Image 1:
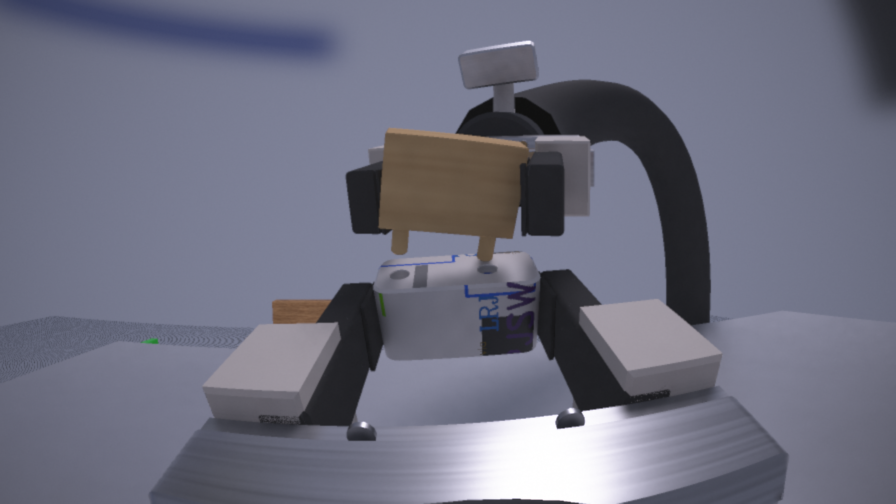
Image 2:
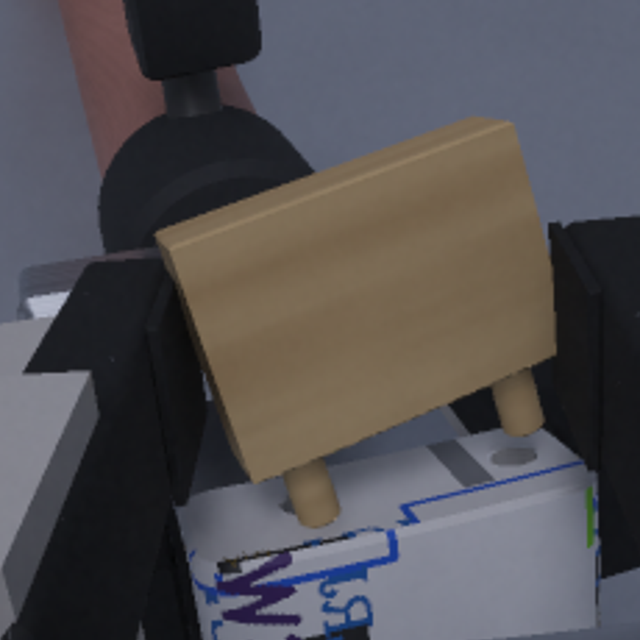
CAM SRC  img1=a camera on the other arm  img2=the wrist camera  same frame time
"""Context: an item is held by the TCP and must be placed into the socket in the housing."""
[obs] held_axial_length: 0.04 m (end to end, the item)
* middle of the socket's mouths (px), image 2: (412,479)
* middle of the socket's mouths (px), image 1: (443,271)
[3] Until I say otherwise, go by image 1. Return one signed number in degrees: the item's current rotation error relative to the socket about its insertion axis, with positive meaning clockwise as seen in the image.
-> -3
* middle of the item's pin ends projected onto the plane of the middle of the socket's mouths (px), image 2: (427,496)
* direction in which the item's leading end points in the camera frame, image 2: [0.29, 0.94, 0.19]
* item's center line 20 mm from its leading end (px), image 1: (449,198)
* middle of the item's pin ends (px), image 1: (442,255)
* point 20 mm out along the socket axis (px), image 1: (438,213)
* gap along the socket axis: 3.1 mm
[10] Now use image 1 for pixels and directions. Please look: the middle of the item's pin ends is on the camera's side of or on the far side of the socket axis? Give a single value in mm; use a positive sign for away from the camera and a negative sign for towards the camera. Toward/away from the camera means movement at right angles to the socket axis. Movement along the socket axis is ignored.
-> 5.7
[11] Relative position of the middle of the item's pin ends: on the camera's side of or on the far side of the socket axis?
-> far side
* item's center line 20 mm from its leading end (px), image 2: (381,331)
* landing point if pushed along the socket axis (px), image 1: (442,264)
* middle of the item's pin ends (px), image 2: (425,473)
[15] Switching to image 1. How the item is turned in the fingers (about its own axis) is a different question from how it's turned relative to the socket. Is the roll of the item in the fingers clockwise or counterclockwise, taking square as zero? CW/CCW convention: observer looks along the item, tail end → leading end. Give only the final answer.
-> counterclockwise
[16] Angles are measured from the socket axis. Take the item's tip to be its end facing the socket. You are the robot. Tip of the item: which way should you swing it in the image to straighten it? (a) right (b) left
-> a
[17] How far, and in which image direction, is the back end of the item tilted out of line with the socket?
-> 10° to the right
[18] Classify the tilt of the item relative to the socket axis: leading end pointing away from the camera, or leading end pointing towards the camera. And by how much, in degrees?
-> 1 degree away
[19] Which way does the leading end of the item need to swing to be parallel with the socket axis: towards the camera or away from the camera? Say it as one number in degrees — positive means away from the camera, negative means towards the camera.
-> -1
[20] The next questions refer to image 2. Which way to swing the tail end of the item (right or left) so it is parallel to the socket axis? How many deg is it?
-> 10 degrees right
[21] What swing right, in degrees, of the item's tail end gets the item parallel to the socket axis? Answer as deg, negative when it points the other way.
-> 10
